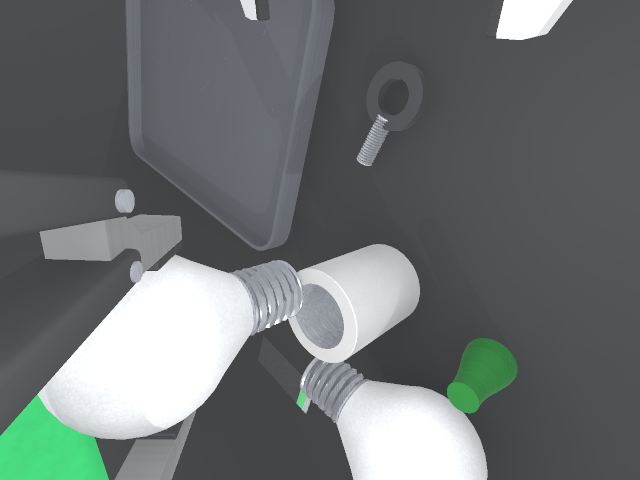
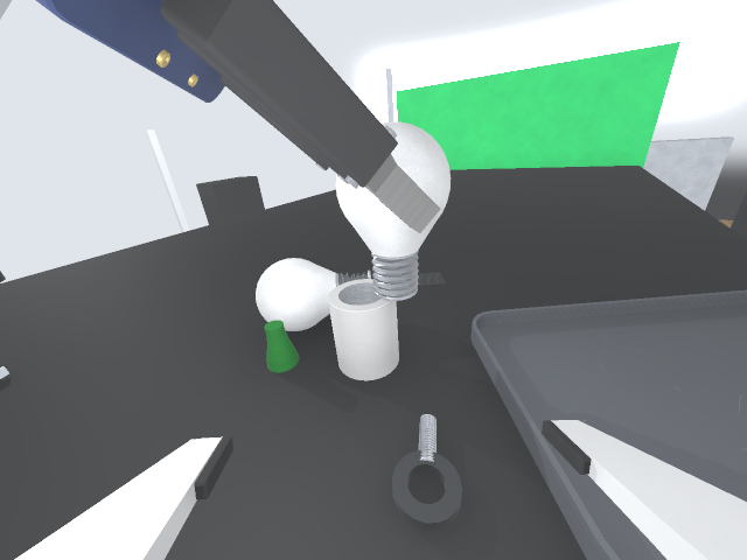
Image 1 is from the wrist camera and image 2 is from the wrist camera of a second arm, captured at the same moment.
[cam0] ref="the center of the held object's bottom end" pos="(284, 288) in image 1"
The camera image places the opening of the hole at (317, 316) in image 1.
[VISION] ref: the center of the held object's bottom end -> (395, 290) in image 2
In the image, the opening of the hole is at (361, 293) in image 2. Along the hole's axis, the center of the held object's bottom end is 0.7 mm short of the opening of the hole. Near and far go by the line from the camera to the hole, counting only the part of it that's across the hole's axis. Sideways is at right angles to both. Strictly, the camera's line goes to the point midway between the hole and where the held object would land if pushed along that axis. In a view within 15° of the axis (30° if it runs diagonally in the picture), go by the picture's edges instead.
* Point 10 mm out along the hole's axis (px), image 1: (299, 325)
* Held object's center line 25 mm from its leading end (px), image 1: (235, 305)
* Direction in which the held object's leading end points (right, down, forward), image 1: [0.69, -0.17, 0.71]
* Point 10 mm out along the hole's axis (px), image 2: (360, 277)
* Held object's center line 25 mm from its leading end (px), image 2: (394, 249)
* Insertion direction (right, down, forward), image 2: [0.08, 0.90, 0.43]
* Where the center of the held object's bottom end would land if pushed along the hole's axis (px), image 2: (395, 291)
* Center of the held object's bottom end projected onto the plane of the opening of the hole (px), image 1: (286, 287)

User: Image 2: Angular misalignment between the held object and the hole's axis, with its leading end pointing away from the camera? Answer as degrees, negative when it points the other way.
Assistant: 1

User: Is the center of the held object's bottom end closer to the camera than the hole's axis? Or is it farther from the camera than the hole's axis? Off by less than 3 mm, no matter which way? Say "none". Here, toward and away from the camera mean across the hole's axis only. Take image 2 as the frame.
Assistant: none

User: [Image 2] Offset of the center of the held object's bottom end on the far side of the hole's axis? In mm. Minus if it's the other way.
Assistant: -1.1

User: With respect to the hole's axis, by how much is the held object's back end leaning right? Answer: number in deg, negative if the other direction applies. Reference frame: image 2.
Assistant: 1

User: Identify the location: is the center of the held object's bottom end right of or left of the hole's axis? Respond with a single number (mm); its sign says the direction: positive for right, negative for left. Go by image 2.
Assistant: 20.0

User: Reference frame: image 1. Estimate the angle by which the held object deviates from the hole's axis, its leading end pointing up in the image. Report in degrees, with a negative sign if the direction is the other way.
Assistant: -1
